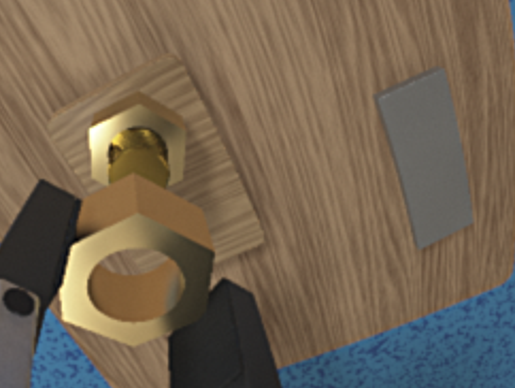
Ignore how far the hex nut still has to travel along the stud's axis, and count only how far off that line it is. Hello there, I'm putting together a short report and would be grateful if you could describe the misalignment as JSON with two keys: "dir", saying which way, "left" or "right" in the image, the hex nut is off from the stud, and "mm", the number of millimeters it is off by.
{"dir": "left", "mm": 2.2}
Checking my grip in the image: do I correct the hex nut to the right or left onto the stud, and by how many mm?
Right, 2.2 mm
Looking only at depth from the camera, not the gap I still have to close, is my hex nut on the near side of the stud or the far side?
It's on the near side.
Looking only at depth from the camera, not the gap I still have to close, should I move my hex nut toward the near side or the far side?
Toward the far side.
